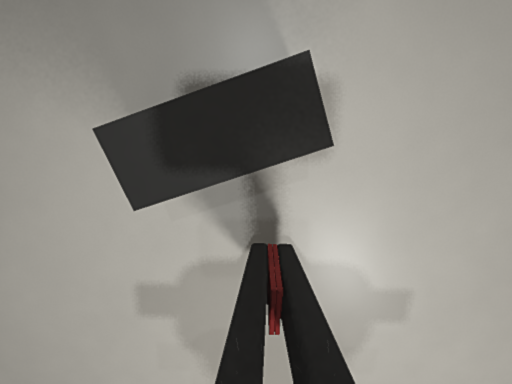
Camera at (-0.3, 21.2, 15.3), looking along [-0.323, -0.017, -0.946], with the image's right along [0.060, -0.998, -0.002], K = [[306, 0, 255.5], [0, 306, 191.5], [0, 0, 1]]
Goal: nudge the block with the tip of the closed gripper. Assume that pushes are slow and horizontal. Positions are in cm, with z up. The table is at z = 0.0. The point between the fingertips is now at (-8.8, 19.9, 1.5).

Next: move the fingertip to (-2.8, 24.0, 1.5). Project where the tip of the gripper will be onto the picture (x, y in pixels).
(190, 142)

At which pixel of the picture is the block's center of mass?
(221, 128)

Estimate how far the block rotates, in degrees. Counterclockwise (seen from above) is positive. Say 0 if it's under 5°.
-28
